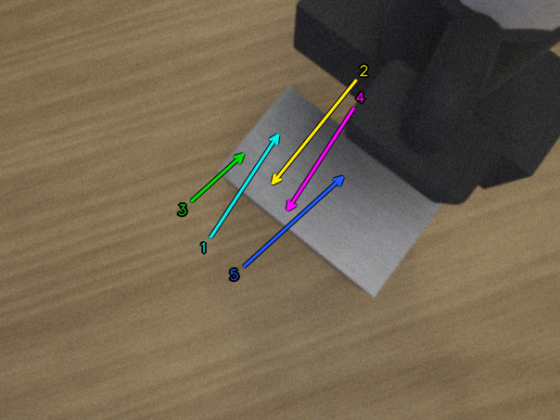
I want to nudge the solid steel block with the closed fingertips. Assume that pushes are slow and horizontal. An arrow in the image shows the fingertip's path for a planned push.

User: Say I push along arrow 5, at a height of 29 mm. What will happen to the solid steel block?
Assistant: It slides along with almost no turn.
